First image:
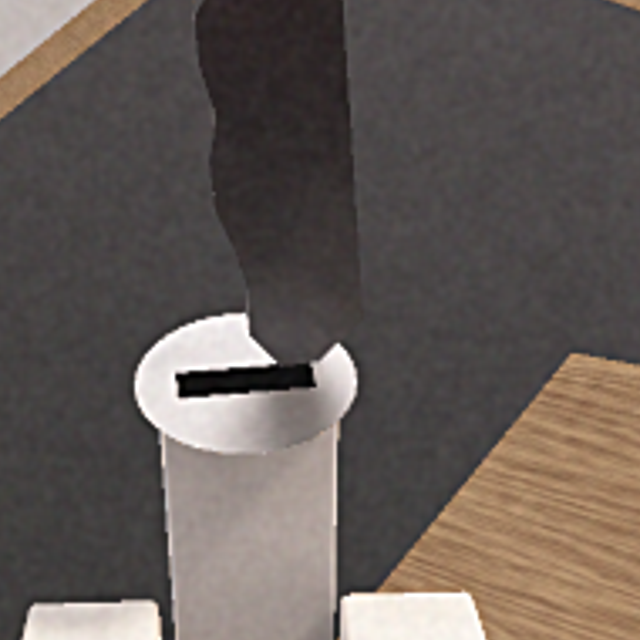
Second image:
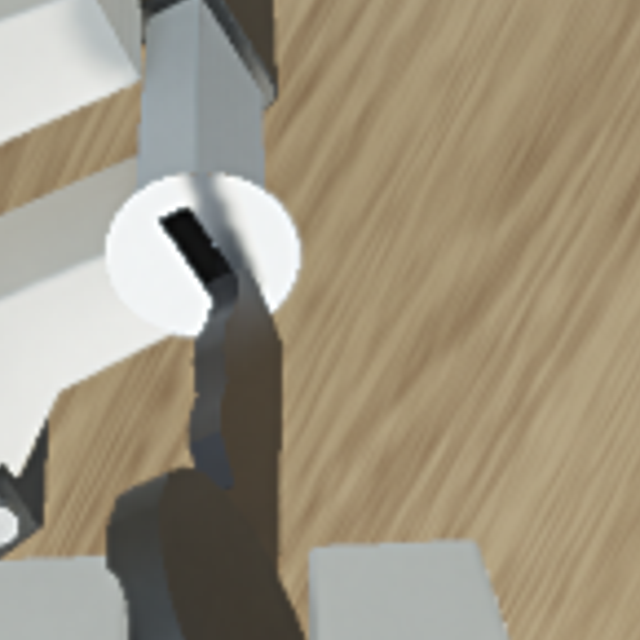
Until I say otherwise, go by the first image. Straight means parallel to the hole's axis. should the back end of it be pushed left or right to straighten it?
right
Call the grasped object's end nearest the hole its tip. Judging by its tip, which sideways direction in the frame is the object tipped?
Right
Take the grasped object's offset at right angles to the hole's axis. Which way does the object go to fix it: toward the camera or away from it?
Toward the camera, 1.9 mm.
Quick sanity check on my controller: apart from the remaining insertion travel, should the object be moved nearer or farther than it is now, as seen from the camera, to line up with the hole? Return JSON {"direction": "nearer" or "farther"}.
{"direction": "nearer"}
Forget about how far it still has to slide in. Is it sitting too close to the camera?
No
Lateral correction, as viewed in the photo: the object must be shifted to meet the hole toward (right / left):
Left
